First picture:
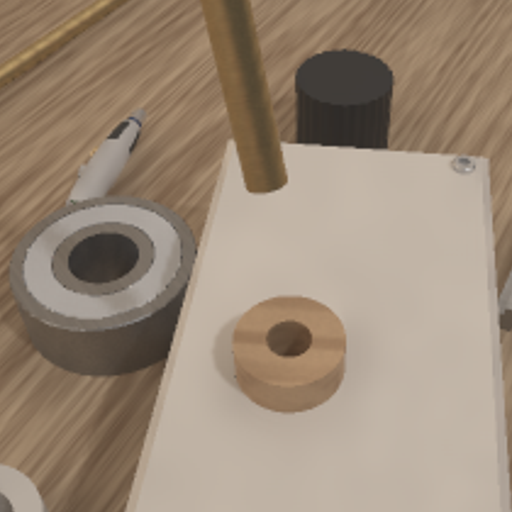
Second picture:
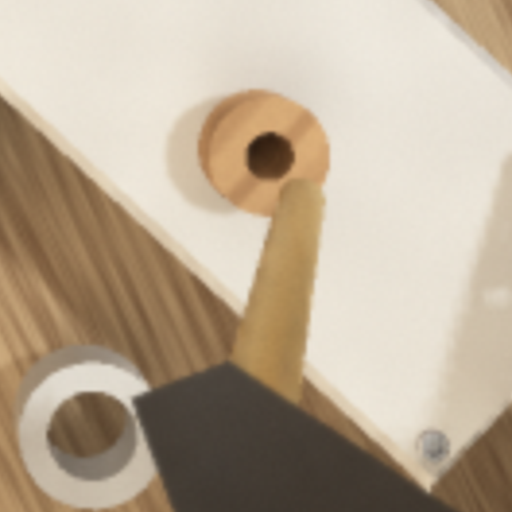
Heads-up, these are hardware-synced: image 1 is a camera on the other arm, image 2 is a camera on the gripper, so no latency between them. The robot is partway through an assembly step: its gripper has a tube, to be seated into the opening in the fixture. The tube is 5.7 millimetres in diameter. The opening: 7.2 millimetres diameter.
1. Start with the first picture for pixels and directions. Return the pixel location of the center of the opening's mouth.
(289, 338)
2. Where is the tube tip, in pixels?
(267, 183)
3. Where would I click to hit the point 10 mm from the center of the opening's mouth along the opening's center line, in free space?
(288, 296)
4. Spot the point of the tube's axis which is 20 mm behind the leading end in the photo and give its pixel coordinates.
(232, 32)
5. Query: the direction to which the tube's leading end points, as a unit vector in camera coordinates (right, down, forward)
[0.17, 0.84, 0.52]
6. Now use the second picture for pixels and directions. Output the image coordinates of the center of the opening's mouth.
(269, 156)
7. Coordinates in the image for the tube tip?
(301, 200)
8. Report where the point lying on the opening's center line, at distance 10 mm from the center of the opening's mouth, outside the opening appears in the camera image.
(289, 169)
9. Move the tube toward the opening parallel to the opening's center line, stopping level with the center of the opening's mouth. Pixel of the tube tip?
(242, 157)
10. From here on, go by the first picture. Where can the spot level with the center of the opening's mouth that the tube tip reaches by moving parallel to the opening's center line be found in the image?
(273, 323)
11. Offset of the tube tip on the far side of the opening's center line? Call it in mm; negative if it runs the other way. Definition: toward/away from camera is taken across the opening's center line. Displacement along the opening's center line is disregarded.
3
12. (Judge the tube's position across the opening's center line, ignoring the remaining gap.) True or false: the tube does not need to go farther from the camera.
True
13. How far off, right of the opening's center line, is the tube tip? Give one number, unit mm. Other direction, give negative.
-2
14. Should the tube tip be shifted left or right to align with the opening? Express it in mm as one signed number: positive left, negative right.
-2
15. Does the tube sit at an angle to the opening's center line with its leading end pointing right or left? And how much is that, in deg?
right, 9.5°
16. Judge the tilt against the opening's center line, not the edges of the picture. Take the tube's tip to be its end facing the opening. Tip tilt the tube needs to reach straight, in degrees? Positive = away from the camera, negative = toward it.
+16.1°
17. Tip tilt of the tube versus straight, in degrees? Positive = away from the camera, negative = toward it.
-16.1°
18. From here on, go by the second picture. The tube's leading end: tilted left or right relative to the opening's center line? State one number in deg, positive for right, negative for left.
18.6
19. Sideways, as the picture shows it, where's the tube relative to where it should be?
Too far left
